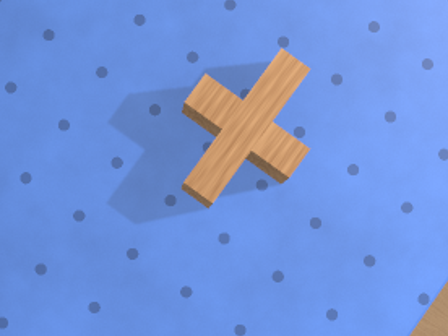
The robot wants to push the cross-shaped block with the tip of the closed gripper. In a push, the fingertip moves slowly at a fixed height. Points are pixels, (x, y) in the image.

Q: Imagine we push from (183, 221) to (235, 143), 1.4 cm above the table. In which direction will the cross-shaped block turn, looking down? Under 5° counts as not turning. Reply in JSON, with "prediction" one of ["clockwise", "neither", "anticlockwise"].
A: {"prediction": "neither"}
